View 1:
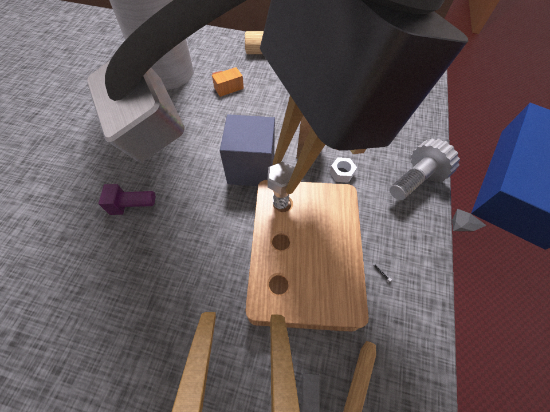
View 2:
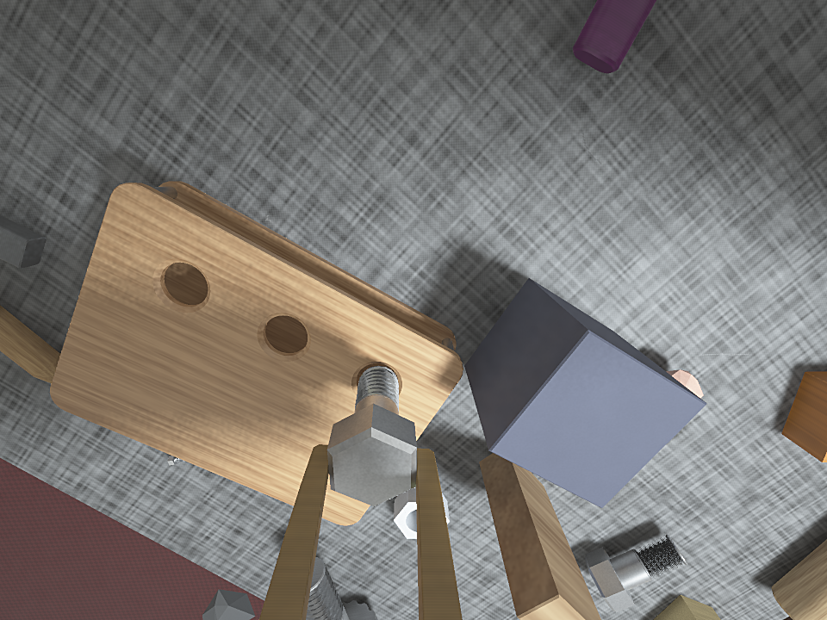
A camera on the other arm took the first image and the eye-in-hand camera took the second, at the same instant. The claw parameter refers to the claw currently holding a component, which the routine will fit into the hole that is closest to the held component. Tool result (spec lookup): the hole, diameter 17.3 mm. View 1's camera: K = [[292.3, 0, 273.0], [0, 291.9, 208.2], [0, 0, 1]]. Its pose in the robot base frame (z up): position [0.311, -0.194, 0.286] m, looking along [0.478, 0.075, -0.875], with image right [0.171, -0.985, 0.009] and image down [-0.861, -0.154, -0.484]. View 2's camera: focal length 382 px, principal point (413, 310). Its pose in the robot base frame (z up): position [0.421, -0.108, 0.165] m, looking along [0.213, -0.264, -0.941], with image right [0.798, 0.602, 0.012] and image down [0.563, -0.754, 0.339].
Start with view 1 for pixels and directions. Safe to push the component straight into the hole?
Not yet. Tilt the component's tail end 2° closer to the camera, pivoting on its leading end. Move the component 2.3 mm right. Then slide it straight in.
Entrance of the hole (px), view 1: (282, 203)
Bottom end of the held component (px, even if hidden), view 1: (280, 202)
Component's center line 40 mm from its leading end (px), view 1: (282, 178)
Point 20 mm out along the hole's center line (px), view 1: (283, 193)
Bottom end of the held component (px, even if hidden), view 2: (378, 382)
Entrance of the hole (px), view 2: (376, 384)
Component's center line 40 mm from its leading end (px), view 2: (374, 452)
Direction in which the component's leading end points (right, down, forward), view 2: [-0.05, -0.35, 0.93]
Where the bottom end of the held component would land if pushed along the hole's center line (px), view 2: (379, 379)
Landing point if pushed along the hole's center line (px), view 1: (280, 203)
